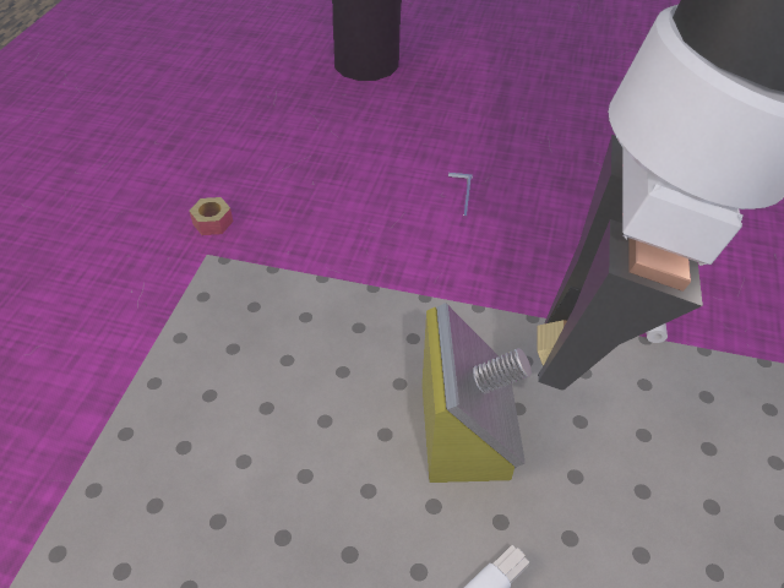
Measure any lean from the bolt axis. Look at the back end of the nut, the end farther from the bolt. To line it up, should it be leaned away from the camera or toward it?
Away

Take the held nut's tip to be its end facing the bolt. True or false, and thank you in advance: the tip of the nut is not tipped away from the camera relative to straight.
False

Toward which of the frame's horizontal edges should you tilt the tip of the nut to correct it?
Toward the bottom edge
